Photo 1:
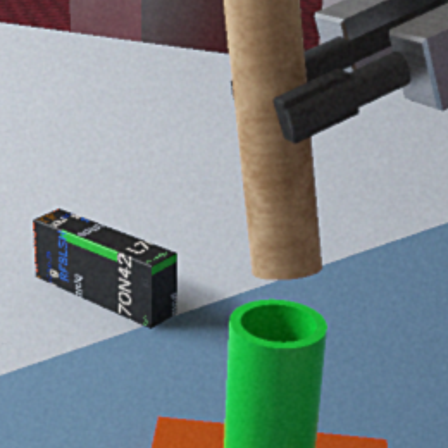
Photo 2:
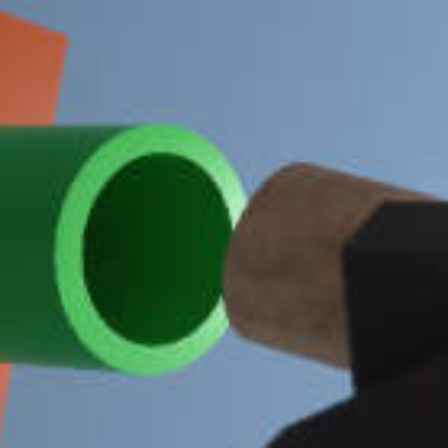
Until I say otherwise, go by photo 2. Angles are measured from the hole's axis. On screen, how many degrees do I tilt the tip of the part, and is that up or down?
12°, down

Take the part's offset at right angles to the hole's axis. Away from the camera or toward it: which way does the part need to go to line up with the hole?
away

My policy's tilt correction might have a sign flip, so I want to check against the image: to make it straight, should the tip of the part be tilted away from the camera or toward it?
The tip should be tilted away from the camera.

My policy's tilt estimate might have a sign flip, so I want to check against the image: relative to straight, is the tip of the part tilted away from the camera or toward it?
The tip is tilted toward the camera.
